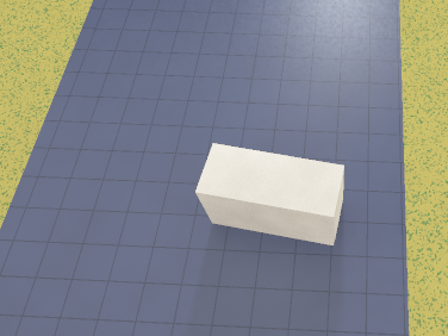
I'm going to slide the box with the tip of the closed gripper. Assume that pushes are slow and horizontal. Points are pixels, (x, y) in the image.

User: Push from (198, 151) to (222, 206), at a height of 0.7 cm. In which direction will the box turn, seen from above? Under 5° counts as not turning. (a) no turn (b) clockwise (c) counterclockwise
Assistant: c
